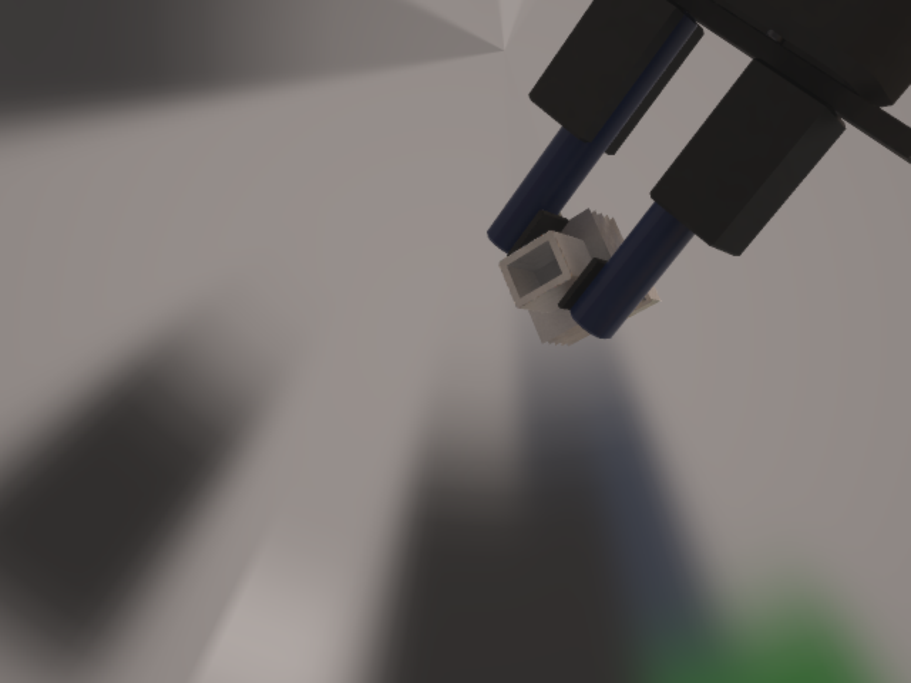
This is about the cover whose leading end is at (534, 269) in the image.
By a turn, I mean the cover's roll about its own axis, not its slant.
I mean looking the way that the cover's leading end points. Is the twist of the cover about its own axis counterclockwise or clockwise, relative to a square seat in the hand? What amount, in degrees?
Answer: 23° counterclockwise
